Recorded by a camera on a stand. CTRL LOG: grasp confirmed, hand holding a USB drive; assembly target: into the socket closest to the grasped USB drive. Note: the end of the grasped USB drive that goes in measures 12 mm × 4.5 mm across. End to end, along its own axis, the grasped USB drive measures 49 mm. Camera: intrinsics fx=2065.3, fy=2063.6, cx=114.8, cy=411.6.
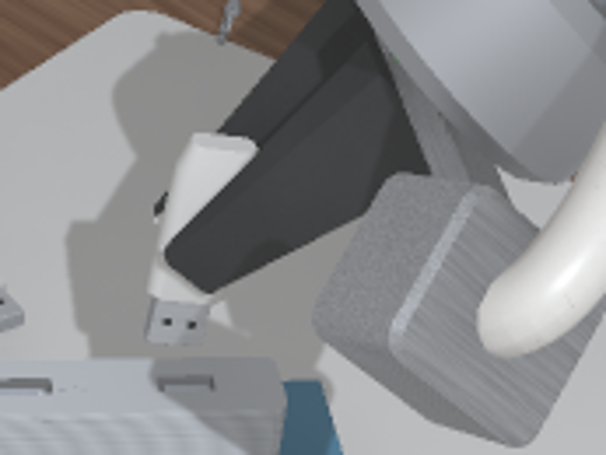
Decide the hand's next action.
Swing the USB drive's top 7° left and 4° toward the camera, pivoting on its lower end. Shift the USB drive 4.2 mm right. Then push it straight in.
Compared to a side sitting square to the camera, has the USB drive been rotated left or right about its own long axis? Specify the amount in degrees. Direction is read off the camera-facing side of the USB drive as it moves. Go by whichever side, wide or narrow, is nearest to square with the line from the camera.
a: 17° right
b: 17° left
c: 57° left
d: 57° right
a
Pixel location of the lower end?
[171, 339]
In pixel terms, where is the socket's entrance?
[185, 383]
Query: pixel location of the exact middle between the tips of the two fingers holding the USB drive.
[178, 253]
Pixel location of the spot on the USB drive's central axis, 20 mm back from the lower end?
[192, 261]
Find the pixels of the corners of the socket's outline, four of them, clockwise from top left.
[156, 377], [211, 376], [215, 389], [159, 391]
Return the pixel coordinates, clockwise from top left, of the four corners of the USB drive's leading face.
[143, 330], [197, 335], [200, 347], [146, 342]
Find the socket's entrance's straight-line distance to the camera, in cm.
44.9 cm
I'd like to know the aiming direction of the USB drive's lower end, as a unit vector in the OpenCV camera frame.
[-0.20, 0.79, 0.58]
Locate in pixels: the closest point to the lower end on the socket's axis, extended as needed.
[191, 340]
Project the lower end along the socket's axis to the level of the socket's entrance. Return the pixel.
[166, 382]
